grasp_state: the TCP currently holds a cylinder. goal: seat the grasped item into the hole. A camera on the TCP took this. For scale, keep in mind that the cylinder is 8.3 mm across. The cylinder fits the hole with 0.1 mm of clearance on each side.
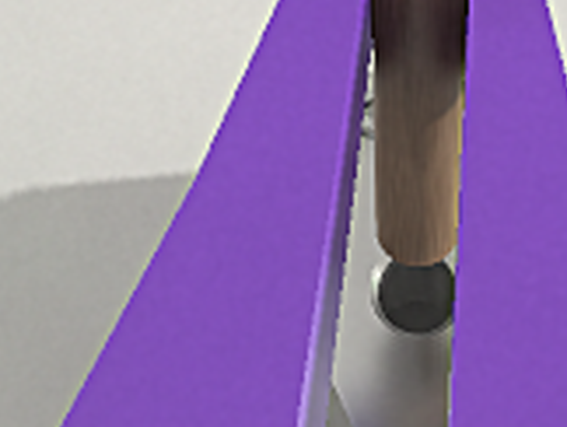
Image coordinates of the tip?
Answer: (417, 226)
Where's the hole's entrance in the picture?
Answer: (417, 287)
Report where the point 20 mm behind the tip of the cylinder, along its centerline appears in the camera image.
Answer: (419, 90)
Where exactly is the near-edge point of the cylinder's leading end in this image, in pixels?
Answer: (416, 266)
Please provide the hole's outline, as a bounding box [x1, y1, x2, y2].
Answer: [377, 247, 457, 330]
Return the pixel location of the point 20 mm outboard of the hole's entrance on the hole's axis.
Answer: (419, 192)
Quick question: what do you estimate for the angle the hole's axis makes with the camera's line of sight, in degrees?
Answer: 24
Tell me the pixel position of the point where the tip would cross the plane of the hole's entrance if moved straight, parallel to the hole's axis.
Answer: (416, 298)
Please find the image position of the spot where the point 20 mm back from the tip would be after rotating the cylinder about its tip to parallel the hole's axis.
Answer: (420, 114)
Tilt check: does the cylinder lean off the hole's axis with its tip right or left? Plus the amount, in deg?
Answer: 0 deg
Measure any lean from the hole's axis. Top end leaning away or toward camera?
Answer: away
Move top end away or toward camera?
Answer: toward
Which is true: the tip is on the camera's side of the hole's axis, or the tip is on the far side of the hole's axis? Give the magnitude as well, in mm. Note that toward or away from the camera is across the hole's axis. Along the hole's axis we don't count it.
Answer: 1.1 mm to the camera's side
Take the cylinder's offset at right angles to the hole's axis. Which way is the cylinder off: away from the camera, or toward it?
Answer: toward
